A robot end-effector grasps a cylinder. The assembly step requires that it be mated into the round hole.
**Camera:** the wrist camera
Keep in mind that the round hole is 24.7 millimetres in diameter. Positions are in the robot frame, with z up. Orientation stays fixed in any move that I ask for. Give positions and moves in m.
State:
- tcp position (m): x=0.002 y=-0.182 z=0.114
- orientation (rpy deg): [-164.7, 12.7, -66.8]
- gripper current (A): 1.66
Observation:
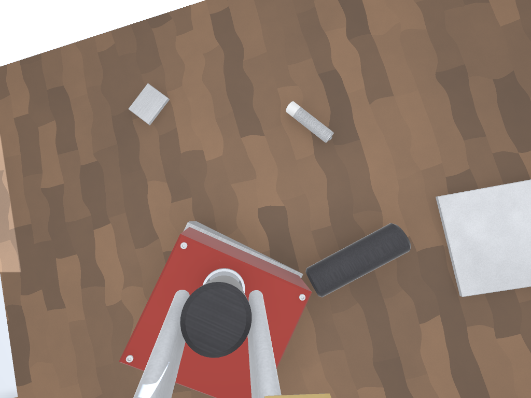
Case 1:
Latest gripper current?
1.66 A
